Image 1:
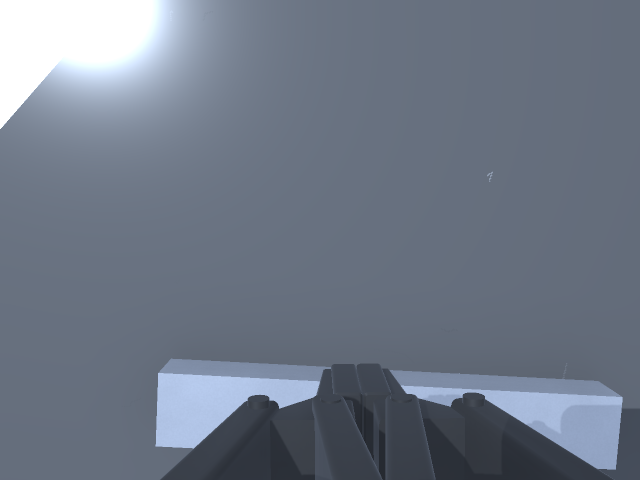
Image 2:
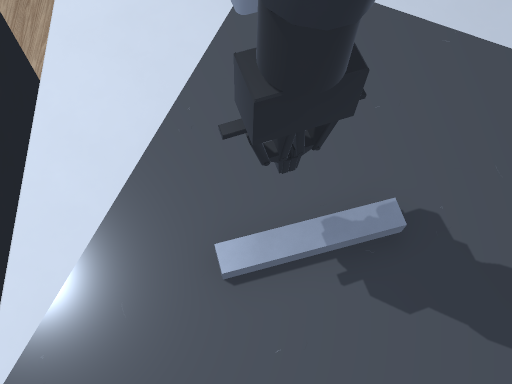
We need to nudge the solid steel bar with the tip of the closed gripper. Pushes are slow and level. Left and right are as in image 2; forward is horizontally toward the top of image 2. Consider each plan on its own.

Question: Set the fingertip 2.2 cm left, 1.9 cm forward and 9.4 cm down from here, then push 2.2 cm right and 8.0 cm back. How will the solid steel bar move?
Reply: It slides, and turns counterclockwise by about 25° (seen from above).

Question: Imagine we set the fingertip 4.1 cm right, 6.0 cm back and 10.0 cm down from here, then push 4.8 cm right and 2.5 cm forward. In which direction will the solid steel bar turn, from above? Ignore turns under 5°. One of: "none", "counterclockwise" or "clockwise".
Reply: none

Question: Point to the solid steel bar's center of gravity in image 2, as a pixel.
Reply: (310, 237)

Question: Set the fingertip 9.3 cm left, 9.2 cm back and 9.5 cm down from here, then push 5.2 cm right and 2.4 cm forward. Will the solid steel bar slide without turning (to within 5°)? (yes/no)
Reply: yes

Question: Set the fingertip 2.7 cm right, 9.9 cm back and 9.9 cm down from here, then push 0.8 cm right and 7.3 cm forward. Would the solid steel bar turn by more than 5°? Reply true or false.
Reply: false

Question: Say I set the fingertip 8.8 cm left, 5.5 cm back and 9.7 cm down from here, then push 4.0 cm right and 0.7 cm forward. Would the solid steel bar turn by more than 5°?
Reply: No

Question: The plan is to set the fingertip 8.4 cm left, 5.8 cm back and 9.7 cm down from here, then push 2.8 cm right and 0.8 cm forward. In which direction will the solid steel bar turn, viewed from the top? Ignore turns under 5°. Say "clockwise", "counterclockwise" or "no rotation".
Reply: no rotation

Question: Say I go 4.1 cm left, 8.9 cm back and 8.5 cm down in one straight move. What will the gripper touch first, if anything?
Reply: Nothing

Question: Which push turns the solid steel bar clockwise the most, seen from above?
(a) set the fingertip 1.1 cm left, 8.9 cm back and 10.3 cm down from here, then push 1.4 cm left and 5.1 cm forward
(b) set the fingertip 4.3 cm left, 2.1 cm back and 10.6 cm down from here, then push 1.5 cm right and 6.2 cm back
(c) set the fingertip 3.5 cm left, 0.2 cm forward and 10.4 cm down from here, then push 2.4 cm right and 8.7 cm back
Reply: (a)

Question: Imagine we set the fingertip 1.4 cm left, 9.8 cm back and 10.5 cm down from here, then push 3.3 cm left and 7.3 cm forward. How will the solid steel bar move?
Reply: It slides, and turns clockwise by about 25° (seen from above).

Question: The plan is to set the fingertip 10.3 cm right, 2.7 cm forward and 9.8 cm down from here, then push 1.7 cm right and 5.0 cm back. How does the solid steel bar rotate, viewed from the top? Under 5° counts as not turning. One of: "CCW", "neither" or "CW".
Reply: CW

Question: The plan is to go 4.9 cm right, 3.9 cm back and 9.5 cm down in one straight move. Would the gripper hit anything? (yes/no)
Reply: yes

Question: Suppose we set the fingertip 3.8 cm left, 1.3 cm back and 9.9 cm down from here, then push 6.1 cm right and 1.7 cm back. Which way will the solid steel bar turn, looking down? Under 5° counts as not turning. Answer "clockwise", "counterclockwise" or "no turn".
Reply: counterclockwise

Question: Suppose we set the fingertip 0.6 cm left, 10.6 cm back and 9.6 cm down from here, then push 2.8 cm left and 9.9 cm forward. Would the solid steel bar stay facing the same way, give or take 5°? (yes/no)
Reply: no
